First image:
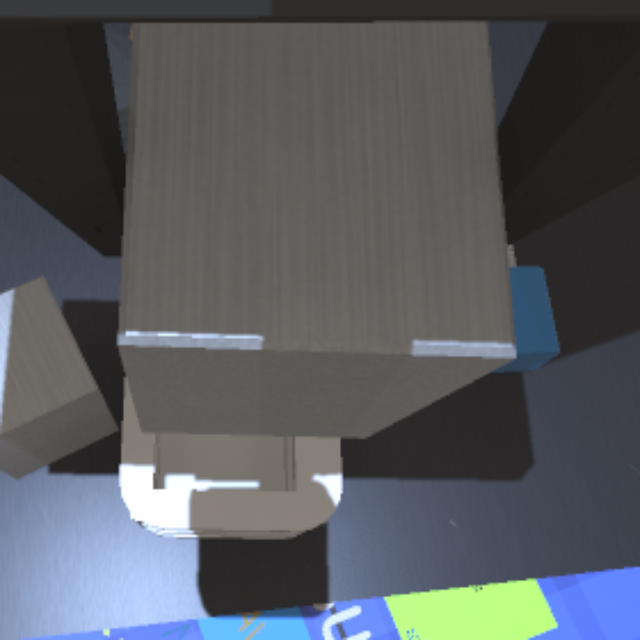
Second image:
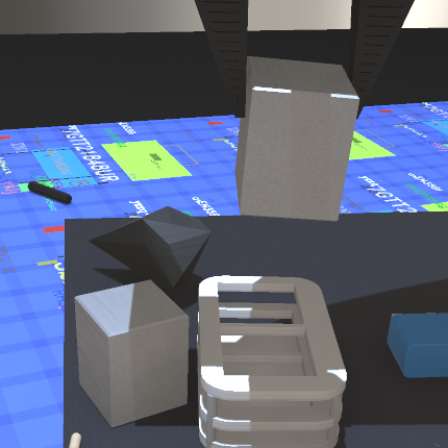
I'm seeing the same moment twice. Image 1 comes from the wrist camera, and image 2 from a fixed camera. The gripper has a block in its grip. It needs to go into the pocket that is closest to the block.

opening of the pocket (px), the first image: (225, 420)
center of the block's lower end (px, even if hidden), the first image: (254, 329)
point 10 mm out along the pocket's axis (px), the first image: (226, 412)
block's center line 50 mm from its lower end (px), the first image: (309, 187)
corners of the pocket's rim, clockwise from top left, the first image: (158, 354), (293, 357), (296, 491), (153, 488)
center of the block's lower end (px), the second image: (284, 197)
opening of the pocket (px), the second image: (266, 350)
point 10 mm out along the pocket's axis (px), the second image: (268, 333)
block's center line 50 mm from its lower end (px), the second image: (299, 85)
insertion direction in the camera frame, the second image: [-0.08, 0.86, 0.50]
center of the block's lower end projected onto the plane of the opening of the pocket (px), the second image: (270, 353)
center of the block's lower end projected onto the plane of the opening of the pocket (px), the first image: (230, 430)
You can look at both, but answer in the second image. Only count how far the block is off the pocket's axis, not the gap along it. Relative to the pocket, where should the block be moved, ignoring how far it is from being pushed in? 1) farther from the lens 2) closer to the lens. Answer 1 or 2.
1
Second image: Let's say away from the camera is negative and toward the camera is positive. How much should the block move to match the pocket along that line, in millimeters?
-2.8 mm
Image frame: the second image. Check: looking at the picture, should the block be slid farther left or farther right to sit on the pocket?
Farther left
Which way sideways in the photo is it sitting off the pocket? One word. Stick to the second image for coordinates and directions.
right
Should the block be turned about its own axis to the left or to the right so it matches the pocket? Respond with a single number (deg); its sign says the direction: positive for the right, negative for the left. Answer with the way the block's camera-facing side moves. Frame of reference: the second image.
0
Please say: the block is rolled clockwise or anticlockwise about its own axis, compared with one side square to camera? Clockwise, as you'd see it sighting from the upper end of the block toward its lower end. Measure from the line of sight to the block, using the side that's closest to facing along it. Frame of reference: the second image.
anticlockwise
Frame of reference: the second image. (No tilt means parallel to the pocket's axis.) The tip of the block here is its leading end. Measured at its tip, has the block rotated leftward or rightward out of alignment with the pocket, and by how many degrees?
Leftward, 3°
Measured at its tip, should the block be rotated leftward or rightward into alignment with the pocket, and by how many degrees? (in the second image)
Rightward, 3°
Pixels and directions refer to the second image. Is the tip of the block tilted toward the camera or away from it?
away
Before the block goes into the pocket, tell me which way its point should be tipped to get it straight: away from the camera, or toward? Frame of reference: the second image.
Toward
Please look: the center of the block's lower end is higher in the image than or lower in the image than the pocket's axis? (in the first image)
lower
